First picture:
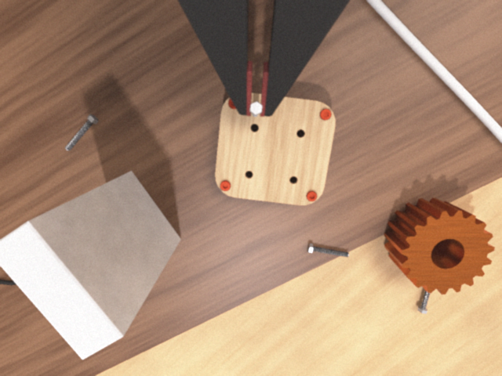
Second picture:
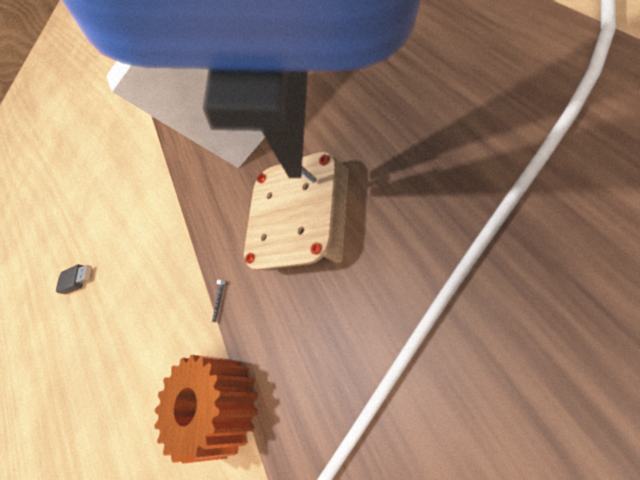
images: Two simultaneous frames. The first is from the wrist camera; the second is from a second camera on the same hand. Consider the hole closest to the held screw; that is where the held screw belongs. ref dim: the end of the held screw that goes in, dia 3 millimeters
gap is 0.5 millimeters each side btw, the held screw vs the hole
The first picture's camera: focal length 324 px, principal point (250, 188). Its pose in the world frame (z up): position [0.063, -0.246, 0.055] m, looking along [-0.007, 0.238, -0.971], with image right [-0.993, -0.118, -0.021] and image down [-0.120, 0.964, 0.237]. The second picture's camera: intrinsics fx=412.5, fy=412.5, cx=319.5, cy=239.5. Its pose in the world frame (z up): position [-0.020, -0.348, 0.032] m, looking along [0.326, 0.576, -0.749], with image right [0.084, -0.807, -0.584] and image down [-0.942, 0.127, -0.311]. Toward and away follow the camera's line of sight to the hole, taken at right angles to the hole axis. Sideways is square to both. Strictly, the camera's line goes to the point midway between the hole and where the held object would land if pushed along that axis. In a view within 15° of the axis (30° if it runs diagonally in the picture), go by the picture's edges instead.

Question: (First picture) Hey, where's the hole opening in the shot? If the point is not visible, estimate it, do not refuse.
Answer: (254, 128)
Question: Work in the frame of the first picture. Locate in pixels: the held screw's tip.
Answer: (255, 113)
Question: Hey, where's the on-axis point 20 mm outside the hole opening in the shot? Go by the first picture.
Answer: (254, 130)
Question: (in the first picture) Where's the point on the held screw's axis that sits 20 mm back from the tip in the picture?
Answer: (256, 108)
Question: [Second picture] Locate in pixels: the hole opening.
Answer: (305, 186)
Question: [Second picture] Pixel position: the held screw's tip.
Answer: (314, 180)
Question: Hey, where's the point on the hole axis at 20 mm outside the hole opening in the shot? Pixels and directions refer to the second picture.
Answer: (276, 167)
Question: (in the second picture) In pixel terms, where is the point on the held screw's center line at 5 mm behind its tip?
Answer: (308, 175)
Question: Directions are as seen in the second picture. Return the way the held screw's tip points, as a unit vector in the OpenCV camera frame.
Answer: [0.49, 0.31, 0.81]
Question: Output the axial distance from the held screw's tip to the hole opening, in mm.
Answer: 2.1 mm
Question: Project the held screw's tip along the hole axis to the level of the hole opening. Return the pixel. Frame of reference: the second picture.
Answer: (317, 182)
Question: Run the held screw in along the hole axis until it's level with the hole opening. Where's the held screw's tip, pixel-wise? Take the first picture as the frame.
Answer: (255, 113)
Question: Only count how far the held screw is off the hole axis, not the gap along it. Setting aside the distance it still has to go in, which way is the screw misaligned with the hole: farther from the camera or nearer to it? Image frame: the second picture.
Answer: Nearer
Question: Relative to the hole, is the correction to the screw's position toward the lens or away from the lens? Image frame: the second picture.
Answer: Away from the lens
